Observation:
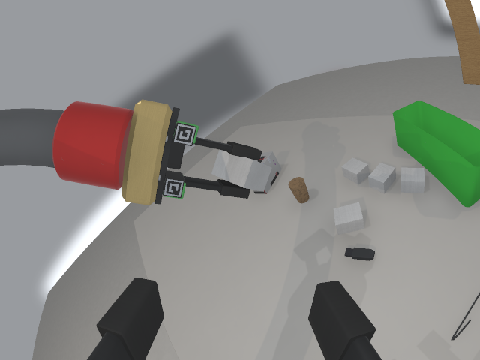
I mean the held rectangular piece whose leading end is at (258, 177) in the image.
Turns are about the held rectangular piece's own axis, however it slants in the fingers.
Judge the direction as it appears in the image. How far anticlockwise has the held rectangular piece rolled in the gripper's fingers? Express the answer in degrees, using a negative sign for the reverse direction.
-9
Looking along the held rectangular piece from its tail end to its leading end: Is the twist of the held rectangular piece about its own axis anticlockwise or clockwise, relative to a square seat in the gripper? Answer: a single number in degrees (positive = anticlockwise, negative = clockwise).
9
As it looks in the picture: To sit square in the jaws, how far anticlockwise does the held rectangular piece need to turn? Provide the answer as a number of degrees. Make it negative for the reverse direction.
9
